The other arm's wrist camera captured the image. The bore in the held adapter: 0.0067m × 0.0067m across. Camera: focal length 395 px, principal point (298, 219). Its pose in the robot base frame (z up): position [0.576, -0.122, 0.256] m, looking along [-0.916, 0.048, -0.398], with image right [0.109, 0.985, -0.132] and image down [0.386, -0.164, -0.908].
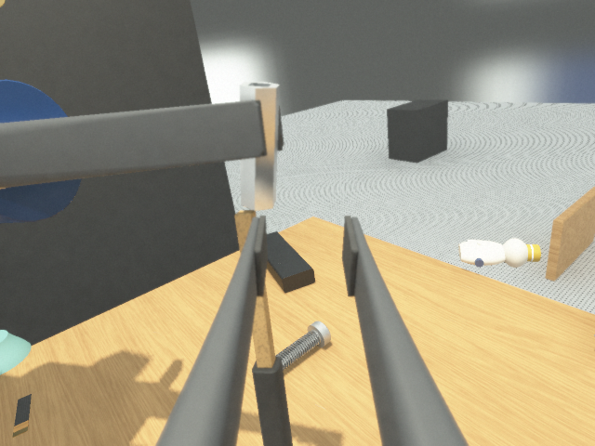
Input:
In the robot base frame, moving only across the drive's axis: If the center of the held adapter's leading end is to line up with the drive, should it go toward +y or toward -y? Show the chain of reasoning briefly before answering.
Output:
Move to the right ≈ -5.4 mm, along [-0.05, 1.00, -0.05]
Move away from the viewer ≈ -1.7 mm, along [-0.99, -0.06, -0.16]
y: -5.4 × 1.0 + -1.7 × -0.06 = -5.3 mm
Answer: -y
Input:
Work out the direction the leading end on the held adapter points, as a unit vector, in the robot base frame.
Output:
[-0.09, -0.18, -0.98]
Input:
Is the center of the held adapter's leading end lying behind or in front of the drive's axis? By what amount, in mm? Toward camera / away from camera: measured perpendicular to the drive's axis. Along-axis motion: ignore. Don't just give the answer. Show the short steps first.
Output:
Leading end at (258, 203), drive at (245, 211)
Gap along the axis ≈ 2.1 mm
Pushed straight on, it lands at (259, 208)
Its miss has a component of 0.9 px away from the viewer
Scale that way ≈ 0.57 px/mm
Offset = 0.9 / 0.57 = 1.6 mm
Answer: 1.6 mm behind
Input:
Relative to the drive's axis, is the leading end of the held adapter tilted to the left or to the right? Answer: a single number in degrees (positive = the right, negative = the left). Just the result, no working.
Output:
-7
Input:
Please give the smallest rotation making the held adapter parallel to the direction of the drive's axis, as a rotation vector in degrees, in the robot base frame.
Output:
[8, -14, 2]
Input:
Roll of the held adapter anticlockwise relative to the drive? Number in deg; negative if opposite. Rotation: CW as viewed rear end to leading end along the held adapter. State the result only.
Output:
+3
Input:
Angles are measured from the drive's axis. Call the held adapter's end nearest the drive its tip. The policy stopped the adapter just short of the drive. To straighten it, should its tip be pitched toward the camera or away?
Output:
Its tip should be pitched toward the camera.
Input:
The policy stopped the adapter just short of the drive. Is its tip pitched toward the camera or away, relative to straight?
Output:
Its tip is pitched away from the camera.
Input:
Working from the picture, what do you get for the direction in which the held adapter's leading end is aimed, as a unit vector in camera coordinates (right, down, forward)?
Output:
[-0.05, 0.89, 0.46]
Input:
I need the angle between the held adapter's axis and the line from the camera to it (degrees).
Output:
65
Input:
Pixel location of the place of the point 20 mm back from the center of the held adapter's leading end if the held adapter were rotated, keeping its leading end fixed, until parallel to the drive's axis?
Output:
(251, 149)
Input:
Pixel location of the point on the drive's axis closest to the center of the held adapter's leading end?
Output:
(244, 206)
